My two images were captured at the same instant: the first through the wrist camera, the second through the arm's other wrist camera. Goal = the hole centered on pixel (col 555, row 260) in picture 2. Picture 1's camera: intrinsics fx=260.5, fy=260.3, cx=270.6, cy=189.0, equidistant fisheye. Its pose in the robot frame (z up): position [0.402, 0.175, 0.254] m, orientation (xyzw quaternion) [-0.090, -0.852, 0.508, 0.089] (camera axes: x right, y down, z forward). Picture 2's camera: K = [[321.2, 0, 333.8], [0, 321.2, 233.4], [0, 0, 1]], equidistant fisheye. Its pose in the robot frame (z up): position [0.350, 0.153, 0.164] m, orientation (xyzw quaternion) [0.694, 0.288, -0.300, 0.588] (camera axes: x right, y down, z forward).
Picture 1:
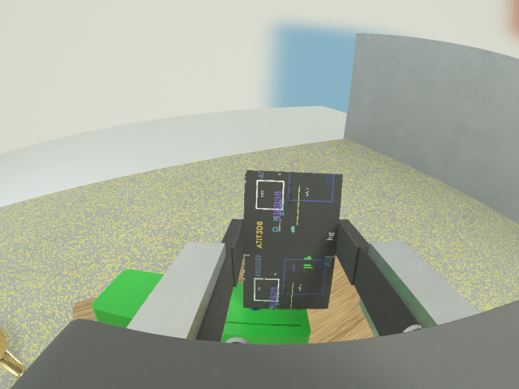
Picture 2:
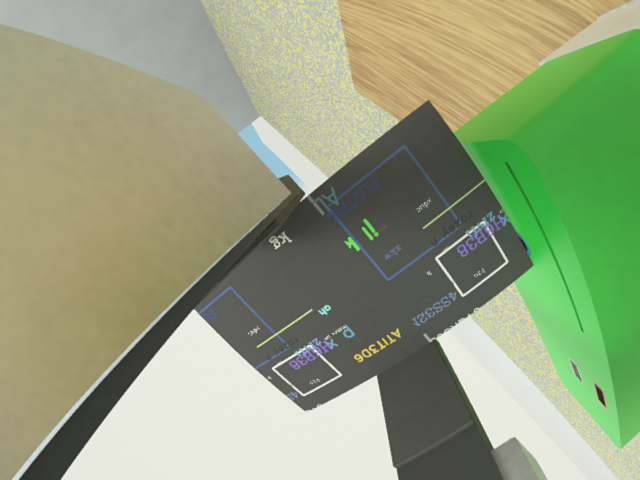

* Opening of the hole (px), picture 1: [254, 323]
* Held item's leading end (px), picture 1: [286, 309]
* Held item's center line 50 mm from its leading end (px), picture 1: [291, 235]
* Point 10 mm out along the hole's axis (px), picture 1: [254, 311]
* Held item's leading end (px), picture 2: [490, 188]
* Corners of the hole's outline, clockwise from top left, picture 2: [506, 165], [509, 165], [583, 331], [580, 328]
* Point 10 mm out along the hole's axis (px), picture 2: [526, 287]
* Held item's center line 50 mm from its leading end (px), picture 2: [337, 303]
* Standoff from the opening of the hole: 0.7 mm
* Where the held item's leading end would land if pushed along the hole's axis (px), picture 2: [492, 186]
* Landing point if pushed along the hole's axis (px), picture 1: [286, 309]
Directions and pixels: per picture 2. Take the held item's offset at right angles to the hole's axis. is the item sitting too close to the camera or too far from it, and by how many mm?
too far from the camera, 3.5 mm
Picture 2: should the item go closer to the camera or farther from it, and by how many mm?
closer to the camera, 3.5 mm
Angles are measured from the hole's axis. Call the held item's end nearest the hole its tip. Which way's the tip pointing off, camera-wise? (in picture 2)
Toward the camera.
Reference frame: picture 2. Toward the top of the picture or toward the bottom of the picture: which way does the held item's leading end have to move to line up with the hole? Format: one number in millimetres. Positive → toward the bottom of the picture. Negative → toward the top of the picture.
24.2
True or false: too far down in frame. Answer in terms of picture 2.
False
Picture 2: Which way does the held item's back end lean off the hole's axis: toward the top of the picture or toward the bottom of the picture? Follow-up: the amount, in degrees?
Up, 1 degree
